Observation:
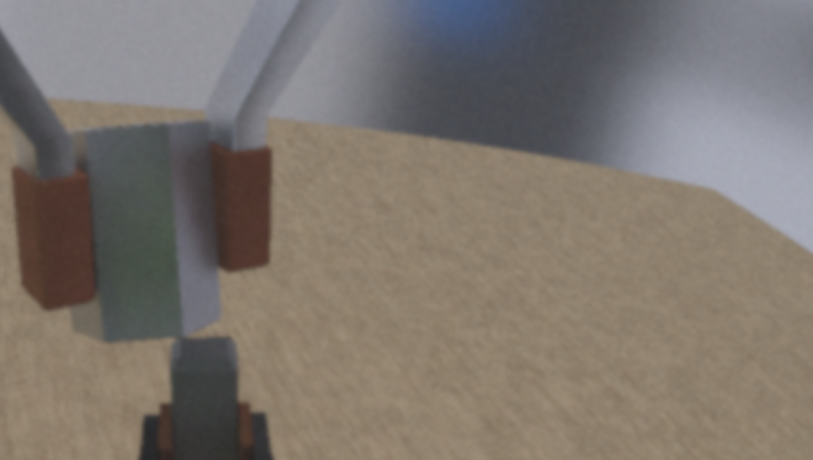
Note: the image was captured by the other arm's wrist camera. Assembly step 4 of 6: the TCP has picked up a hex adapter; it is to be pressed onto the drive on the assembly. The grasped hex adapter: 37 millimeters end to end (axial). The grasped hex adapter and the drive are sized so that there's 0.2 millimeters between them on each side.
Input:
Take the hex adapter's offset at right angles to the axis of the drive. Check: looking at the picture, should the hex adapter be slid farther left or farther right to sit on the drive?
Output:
Farther right
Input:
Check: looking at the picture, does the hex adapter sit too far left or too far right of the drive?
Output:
Too far left
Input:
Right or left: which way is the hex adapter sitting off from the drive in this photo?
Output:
left
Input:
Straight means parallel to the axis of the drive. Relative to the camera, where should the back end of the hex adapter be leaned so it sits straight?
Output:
Toward the camera
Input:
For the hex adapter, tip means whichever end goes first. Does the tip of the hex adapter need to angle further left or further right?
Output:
Further left
